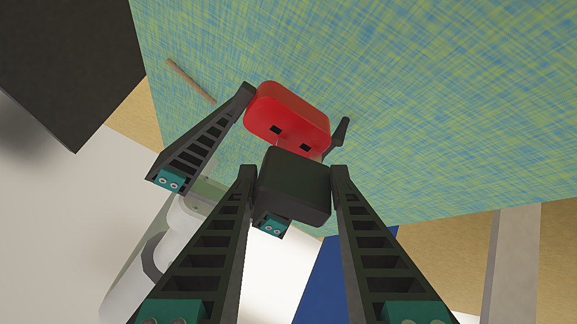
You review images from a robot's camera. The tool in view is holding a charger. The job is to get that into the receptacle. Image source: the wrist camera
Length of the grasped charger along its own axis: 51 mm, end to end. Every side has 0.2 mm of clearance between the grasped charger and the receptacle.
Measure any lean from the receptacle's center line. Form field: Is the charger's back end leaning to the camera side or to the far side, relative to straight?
The back end leans 4° to the camera side.

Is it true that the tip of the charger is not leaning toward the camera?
Yes

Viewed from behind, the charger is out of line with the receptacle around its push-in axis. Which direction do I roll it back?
Clockwise

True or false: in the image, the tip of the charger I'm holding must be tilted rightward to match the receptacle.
False

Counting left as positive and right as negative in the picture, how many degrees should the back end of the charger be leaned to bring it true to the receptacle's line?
-3°

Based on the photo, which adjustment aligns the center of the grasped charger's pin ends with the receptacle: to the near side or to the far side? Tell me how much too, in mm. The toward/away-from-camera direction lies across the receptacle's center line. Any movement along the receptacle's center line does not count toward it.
4.0 mm to the near side

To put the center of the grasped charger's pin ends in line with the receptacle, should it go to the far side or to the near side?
Near side

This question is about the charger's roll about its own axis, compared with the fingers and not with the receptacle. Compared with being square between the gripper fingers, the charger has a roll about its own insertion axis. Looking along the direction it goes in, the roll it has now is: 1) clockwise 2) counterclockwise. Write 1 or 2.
1

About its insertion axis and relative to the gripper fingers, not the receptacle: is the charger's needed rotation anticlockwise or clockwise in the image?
anticlockwise

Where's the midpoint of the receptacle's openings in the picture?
(290, 138)

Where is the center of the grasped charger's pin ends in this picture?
(299, 147)

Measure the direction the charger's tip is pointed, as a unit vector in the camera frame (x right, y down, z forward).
[0.10, -0.62, 0.78]

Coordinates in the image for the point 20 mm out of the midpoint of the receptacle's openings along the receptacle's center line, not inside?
(289, 160)

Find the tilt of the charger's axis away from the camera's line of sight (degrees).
36

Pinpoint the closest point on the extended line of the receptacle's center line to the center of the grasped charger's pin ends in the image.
(290, 141)

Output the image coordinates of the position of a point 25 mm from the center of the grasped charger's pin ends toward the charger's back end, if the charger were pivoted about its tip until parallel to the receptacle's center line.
(298, 176)

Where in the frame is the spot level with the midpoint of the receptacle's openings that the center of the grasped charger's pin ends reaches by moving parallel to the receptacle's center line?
(299, 144)
